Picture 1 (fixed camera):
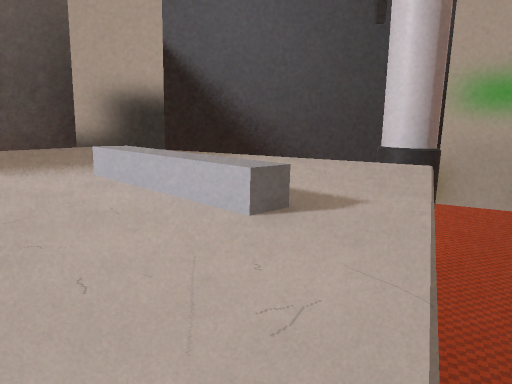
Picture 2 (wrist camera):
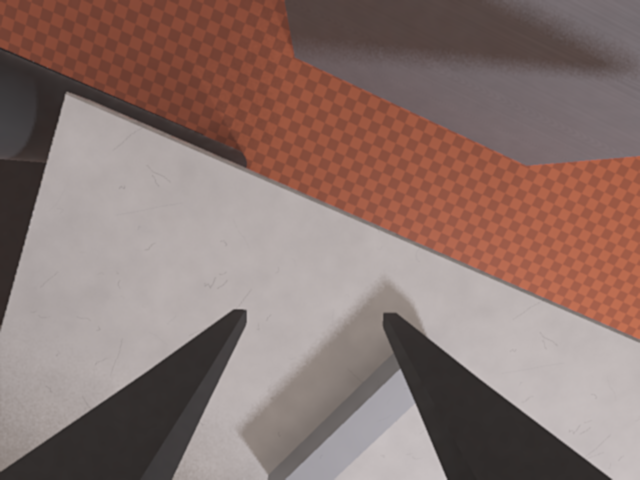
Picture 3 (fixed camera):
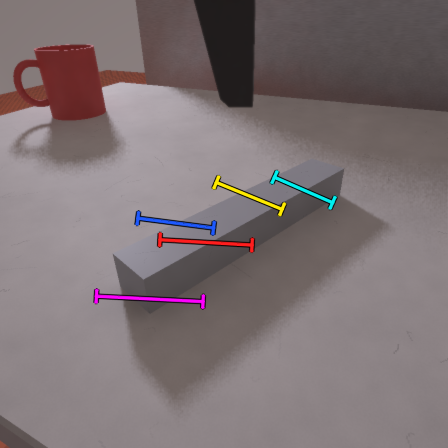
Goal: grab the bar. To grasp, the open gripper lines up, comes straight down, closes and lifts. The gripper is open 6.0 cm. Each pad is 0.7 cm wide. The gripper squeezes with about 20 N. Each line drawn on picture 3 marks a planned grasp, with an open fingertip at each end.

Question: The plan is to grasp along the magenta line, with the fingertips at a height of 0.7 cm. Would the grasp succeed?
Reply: No
